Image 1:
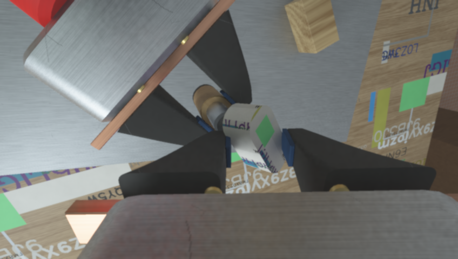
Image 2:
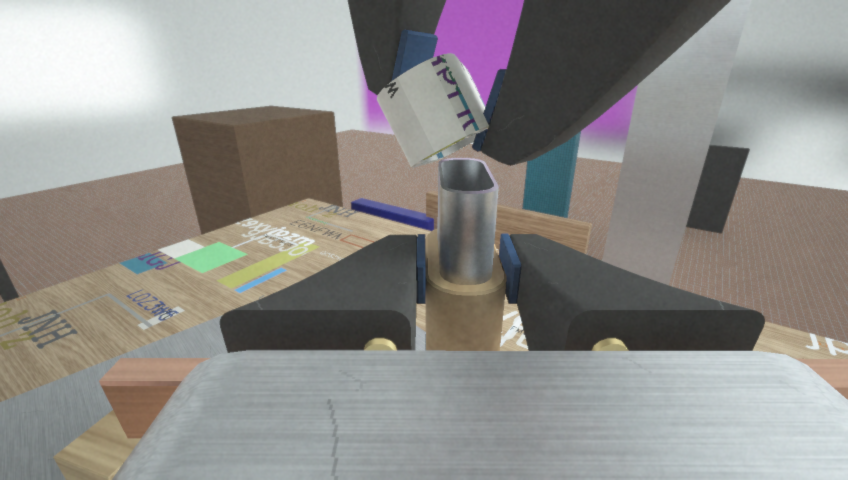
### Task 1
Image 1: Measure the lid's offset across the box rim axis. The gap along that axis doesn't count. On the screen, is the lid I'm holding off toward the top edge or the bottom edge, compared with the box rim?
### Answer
top
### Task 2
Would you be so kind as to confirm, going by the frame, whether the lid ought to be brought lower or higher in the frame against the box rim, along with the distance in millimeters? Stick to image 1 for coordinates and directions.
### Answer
Lower, 2 mm
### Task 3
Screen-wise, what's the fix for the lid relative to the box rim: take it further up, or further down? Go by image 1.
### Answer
Take it further down on the screen.
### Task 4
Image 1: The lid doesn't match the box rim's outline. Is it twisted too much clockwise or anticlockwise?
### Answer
clockwise
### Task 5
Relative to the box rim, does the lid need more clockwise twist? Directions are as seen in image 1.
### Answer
No.
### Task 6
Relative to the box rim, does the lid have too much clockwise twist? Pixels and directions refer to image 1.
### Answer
Yes.
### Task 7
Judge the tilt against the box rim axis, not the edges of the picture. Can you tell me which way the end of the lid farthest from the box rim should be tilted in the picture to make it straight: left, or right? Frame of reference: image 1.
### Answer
Left
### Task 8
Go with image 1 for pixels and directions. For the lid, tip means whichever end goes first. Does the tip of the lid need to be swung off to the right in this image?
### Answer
Yes.
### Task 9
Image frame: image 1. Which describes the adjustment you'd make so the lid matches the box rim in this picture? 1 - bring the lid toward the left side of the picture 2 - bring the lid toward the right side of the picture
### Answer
1
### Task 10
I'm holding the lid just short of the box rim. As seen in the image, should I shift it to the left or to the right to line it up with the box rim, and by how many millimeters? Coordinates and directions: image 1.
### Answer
To the left, 1 mm
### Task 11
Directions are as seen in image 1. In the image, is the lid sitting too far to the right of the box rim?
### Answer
Yes
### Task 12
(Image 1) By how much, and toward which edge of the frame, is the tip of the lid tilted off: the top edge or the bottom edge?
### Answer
8° toward the bottom edge
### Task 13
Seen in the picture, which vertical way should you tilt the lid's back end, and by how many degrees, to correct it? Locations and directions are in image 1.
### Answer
Down, 8°
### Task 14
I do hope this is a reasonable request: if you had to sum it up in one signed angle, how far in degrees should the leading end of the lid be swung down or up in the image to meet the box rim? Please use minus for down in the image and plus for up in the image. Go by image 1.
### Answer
+8°
